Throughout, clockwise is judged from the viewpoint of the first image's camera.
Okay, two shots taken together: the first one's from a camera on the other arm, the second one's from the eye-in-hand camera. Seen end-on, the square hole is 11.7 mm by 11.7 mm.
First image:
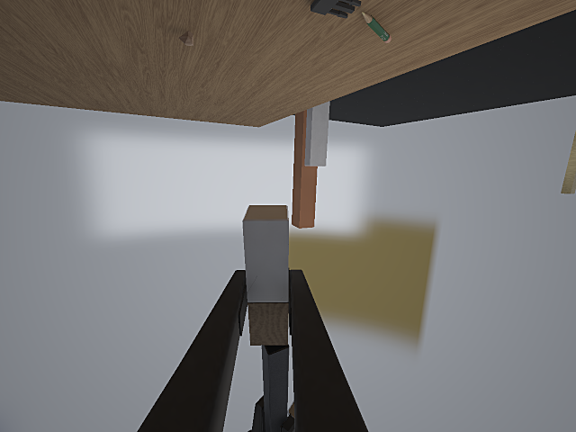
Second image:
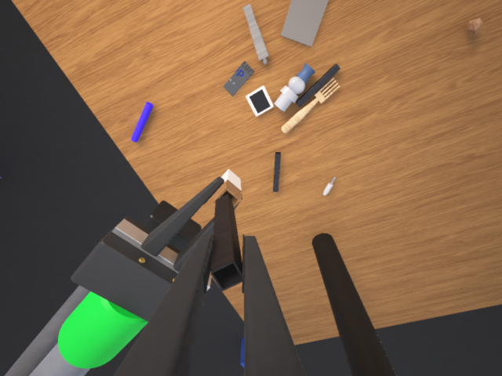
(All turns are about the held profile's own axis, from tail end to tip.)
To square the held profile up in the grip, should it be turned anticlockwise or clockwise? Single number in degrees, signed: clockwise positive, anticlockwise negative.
-27

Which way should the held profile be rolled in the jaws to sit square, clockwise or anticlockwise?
anticlockwise

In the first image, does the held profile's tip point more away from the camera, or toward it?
toward
